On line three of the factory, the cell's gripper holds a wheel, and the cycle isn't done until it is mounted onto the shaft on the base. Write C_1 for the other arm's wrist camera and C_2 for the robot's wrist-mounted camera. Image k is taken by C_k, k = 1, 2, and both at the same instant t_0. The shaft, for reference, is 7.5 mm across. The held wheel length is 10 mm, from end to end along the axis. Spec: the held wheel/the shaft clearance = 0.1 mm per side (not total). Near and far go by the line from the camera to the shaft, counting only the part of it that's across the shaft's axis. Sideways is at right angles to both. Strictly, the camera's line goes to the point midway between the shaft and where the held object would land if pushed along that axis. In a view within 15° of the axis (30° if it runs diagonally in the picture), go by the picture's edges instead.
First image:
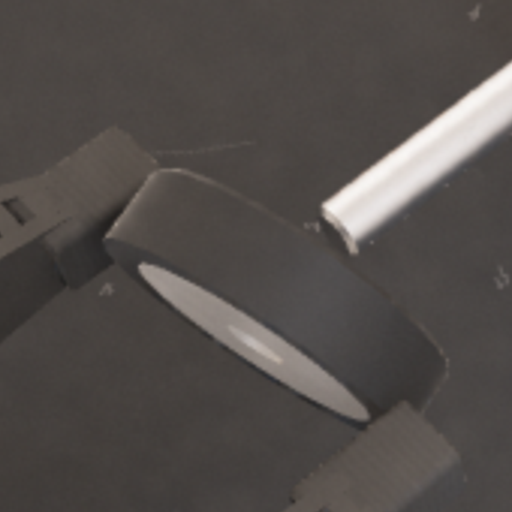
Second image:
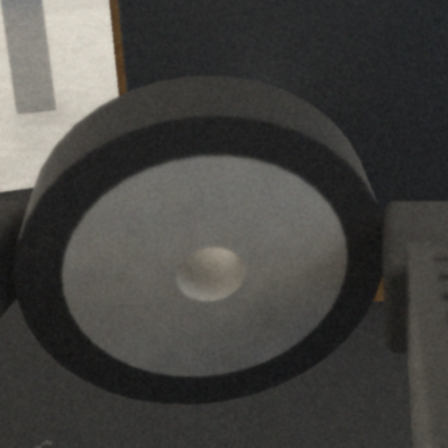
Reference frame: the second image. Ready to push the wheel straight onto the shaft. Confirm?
Not yet. Tilt the wheel's rear end 17° left and 4° closer to the camera, pivoting on its leading end. Move the wheel 1.9 mm left and 5.5 mm farther from the camera. Then push it straight on.

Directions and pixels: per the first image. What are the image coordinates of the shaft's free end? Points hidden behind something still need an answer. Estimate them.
[333, 234]

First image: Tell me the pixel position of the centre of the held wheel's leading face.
[305, 273]

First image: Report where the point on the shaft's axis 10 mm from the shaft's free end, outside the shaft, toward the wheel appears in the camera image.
[269, 283]

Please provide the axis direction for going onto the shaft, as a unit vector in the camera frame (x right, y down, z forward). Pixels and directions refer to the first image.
[0.71, -0.62, 0.33]

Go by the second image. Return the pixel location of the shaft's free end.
[189, 224]

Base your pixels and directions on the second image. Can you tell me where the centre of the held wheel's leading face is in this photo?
[207, 221]

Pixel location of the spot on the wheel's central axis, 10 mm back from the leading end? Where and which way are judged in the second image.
[210, 272]

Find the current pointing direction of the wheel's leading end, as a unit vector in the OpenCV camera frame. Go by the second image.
[-0.23, -0.46, 0.86]

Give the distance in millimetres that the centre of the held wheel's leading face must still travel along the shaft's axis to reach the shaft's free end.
7.2 mm

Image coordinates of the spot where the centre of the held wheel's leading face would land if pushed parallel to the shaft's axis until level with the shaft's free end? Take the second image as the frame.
[218, 198]

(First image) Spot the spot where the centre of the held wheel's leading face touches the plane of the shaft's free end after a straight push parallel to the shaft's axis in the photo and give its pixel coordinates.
[351, 237]
